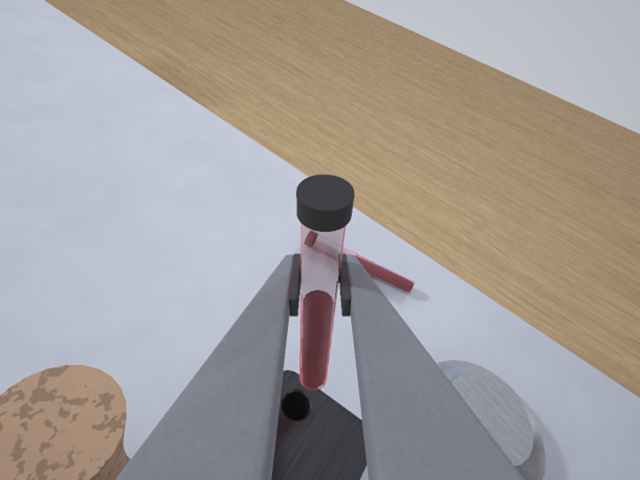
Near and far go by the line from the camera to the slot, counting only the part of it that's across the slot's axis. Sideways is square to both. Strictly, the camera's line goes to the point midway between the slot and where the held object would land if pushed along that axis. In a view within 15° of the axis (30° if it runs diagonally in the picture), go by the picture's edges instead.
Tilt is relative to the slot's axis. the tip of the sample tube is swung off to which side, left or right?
right
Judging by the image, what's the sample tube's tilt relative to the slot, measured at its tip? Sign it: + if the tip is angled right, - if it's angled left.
9.4°
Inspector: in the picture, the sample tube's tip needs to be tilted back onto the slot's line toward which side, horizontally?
Left
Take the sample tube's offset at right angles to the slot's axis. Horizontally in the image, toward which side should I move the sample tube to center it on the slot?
The left.
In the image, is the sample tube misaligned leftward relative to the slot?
No
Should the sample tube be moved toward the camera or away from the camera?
toward the camera
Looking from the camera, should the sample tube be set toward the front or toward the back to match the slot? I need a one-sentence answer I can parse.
It should be set toward the front.
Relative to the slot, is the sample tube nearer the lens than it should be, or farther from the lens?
Farther
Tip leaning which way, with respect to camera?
Away from the camera.
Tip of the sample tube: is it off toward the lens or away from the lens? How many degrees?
Away from the lens, 5.1°
